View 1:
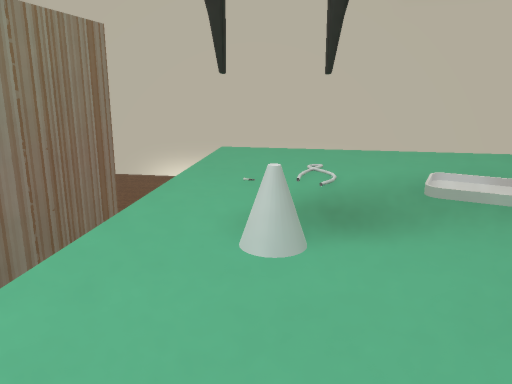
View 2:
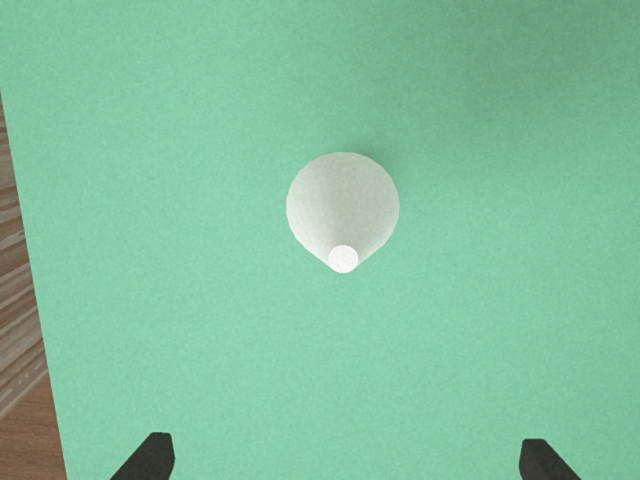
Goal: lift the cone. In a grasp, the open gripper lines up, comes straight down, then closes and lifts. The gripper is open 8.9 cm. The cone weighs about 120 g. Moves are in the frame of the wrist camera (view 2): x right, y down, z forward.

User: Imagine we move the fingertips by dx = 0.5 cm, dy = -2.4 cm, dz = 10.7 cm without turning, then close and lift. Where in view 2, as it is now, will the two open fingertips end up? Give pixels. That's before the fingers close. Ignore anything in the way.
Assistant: (254, 298) and (428, 298)

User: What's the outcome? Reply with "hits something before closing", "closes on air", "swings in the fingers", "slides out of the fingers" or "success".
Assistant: closes on air

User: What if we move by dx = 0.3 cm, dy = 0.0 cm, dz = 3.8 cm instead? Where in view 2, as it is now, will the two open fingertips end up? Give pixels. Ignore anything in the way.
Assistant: (217, 394) and (475, 397)

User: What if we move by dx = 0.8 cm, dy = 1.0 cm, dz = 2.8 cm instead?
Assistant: (227, 434) and (503, 439)

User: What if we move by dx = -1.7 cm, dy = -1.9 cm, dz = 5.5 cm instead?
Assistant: (178, 330) and (407, 331)

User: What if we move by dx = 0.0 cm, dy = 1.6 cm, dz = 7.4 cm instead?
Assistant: (232, 401) and (437, 404)

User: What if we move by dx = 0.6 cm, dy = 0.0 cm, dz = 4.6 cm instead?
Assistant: (231, 385) and (474, 388)
